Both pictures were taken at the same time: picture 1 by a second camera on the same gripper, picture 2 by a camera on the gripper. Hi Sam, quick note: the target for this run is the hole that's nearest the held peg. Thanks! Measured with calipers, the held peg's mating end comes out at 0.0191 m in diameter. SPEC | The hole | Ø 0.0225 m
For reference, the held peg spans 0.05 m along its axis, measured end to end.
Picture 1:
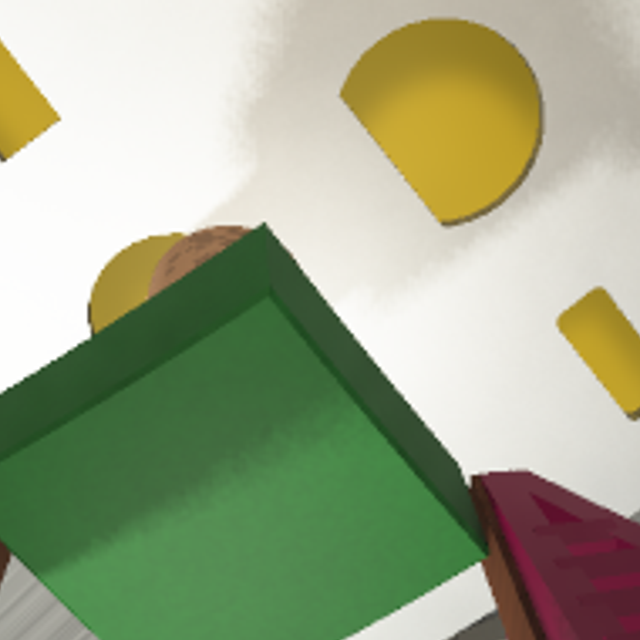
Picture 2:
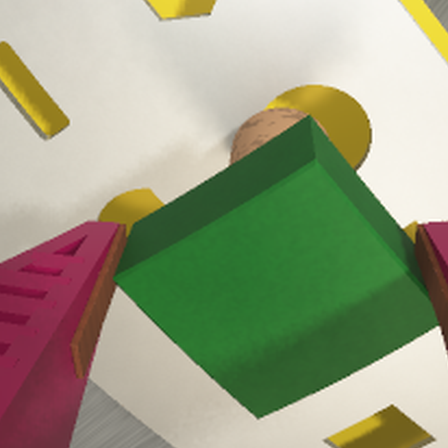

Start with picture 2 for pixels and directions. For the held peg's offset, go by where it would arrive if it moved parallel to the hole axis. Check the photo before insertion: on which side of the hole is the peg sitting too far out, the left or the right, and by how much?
The left, 6.2 mm

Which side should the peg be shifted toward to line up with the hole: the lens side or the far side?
the lens side
